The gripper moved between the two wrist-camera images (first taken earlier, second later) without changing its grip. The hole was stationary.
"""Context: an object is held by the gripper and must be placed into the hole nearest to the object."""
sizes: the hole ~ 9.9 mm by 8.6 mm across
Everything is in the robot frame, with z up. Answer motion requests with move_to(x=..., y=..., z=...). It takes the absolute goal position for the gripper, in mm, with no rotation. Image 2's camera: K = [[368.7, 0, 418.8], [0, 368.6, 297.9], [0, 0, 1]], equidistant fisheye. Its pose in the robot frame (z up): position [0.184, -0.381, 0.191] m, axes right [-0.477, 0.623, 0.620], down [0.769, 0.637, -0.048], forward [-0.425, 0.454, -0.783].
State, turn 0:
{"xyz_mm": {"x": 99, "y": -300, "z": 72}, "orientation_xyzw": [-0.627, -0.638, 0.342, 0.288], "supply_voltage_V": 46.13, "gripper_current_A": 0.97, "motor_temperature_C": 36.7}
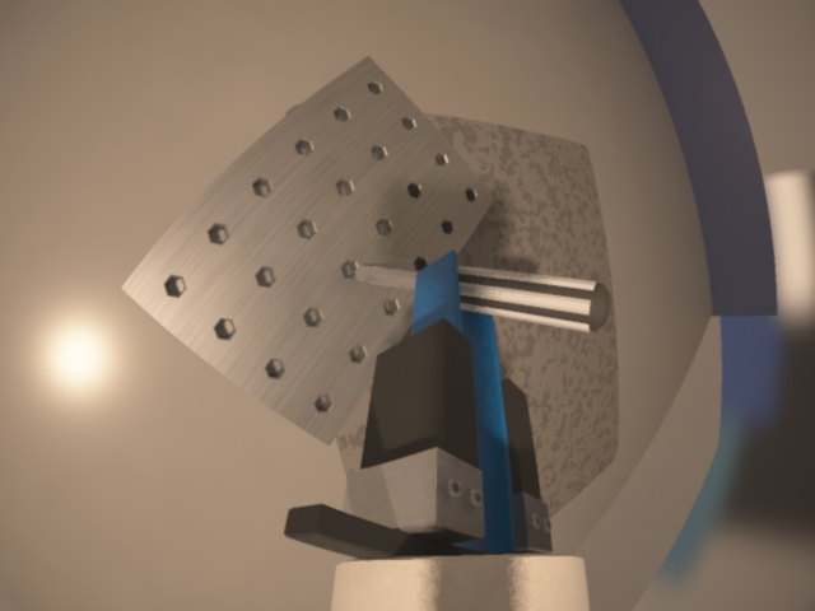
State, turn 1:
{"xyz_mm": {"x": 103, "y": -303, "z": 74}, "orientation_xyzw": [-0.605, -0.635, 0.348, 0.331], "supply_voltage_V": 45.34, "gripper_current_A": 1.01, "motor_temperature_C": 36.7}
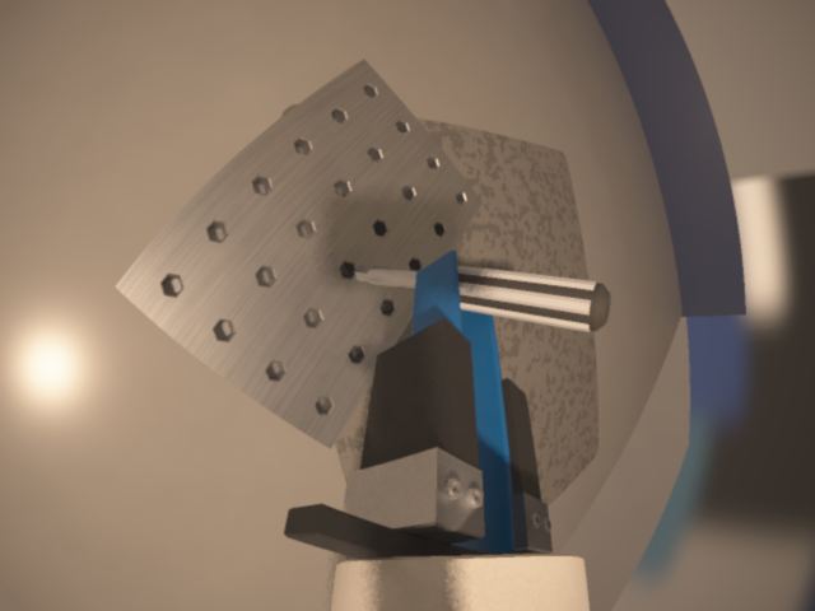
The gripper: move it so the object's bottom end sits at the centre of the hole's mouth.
move_to(x=102, y=-306, z=64)
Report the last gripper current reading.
1.01 A
